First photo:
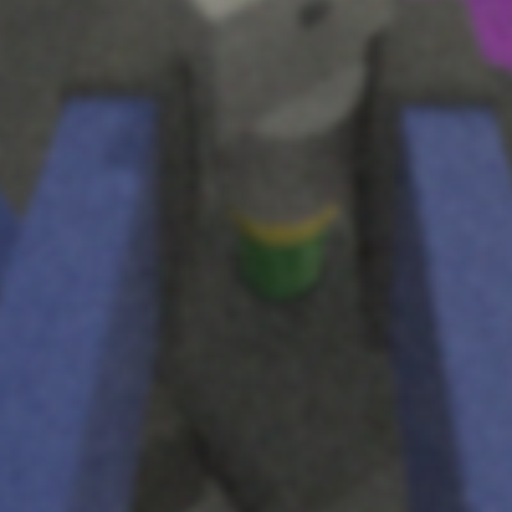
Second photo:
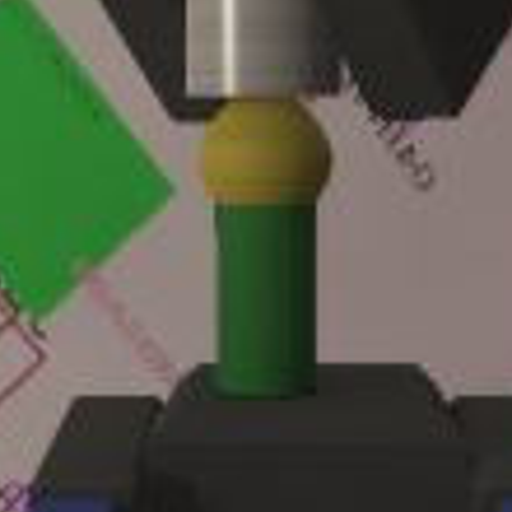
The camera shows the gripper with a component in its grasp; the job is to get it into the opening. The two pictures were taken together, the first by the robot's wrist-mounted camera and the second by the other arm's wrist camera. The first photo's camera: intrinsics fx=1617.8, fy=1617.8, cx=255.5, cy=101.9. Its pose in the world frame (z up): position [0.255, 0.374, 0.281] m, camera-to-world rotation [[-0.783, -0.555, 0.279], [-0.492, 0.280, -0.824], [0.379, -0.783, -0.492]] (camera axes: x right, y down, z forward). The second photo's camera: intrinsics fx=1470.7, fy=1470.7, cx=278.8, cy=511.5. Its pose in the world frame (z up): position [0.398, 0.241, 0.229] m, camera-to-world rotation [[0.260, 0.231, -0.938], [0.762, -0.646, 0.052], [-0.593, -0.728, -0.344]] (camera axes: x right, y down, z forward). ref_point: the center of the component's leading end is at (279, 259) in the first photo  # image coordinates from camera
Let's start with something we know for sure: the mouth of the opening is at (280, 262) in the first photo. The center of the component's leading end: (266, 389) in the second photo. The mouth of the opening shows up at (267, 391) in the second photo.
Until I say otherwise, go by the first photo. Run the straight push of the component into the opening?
Yes. It's lined up and straight, so push it straight in.
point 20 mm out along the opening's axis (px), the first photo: (283, 174)
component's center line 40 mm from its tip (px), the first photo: (284, 53)
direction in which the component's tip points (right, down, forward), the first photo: [0.01, 0.45, 0.89]
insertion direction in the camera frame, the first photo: [0.00, 0.45, 0.89]
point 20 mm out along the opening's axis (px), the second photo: (266, 128)
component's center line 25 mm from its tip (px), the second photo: (265, 57)
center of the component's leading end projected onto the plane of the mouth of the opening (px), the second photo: (266, 391)
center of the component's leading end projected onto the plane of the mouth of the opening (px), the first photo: (279, 260)
